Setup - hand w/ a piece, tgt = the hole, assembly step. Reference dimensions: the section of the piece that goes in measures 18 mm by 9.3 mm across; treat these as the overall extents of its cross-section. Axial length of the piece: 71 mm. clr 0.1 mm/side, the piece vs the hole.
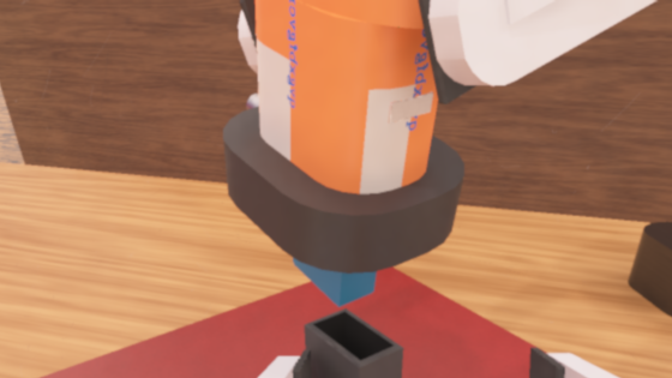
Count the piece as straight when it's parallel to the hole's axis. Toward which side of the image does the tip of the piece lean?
Left
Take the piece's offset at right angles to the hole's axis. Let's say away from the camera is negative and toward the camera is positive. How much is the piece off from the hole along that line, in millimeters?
-4 mm
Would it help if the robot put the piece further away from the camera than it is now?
No
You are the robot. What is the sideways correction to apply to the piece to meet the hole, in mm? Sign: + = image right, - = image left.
+4 mm
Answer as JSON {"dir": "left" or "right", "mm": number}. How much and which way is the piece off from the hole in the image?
{"dir": "left", "mm": 4}
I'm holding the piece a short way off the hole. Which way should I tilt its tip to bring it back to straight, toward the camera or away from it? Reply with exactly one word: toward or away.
toward
